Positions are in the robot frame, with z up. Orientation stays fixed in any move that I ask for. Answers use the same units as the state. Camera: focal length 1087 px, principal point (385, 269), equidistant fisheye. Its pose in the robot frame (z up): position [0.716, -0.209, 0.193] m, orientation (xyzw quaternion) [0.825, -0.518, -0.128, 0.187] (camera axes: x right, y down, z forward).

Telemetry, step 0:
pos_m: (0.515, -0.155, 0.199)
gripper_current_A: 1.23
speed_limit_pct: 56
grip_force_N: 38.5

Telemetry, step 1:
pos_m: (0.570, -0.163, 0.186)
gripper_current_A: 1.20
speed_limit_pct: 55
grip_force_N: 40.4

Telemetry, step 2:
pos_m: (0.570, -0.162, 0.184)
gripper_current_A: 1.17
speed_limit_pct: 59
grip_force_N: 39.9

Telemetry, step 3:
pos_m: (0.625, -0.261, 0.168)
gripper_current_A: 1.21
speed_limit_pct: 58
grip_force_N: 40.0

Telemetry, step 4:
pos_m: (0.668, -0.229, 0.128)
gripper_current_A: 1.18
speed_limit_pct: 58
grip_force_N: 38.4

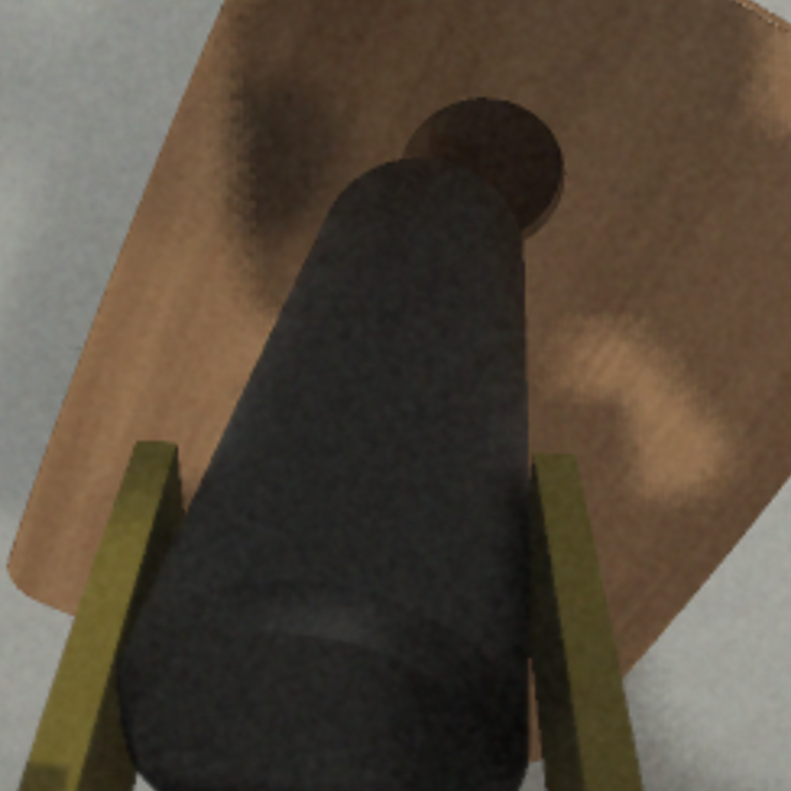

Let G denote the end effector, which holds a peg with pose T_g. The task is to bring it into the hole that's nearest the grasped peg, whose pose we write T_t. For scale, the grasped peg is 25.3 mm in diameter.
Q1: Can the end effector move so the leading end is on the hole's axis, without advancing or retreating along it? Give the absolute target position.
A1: (0.670, -0.239, 0.128)
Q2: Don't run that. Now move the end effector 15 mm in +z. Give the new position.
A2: (0.668, -0.229, 0.143)
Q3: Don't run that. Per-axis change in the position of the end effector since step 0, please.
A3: (0.153, -0.074, -0.071)
